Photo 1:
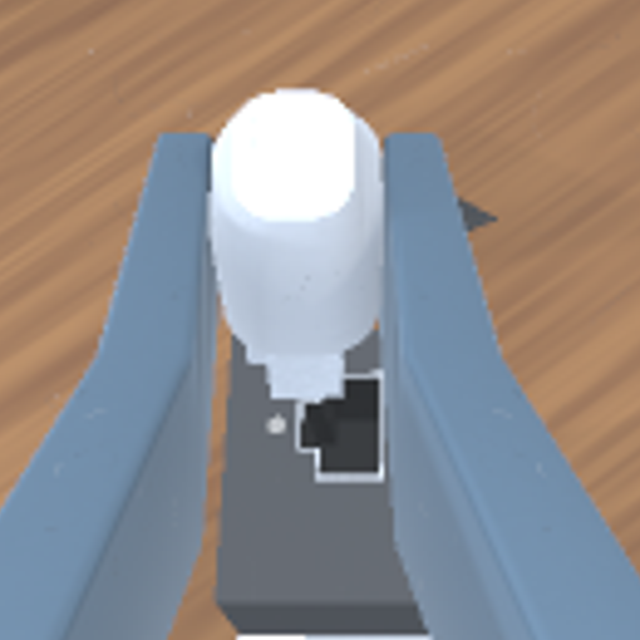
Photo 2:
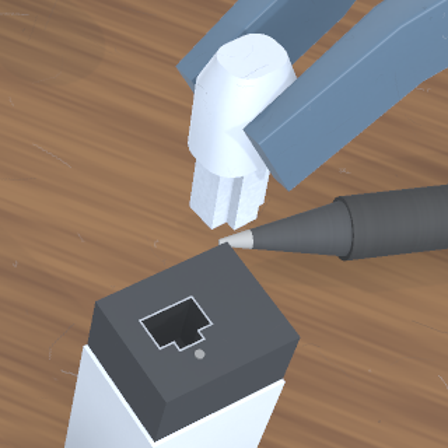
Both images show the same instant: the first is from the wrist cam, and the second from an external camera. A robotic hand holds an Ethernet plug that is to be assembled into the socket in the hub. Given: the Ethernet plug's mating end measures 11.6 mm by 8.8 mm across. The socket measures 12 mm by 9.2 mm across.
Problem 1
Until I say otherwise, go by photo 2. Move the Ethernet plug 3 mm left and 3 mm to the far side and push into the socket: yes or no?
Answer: No. That move goes the wrong way. Tilt the Ethernet plug's top 5° right and 4° to the near side, pivoting on its lower end. Turn it 2° clockwise, as seen from its top. Move the Ethernet plug 3 mm left and 3 mm to the near side. Then slide it straight in.
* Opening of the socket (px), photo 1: (350,425)
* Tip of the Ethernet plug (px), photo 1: (307,340)
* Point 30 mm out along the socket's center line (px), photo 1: (315,320)
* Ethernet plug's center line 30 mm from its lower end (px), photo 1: (295,187)
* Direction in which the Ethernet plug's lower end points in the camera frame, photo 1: [0.03, 0.46, 0.89]
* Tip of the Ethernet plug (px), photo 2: (226,205)
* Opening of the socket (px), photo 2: (175,322)
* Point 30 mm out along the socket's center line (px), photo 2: (201,233)
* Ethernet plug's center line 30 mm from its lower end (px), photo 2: (248,80)
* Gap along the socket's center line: 35 mm
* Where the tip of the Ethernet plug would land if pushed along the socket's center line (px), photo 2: (194,313)
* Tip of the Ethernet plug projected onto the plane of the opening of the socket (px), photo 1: (350,462)
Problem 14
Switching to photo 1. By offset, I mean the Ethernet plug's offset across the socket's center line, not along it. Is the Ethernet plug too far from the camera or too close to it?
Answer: Too close to the camera, by 4 mm.
